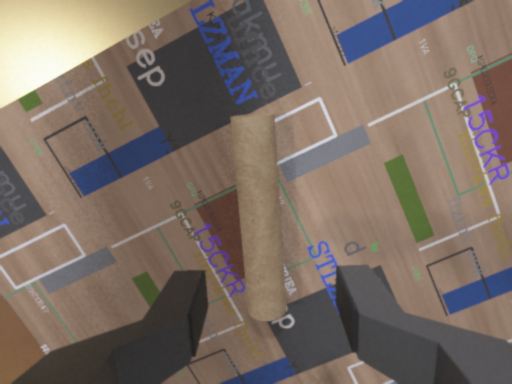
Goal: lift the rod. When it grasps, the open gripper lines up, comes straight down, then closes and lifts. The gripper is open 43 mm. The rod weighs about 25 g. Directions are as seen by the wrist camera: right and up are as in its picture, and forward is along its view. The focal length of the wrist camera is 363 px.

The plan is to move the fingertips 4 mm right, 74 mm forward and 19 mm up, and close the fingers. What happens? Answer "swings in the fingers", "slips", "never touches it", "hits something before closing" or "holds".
holds
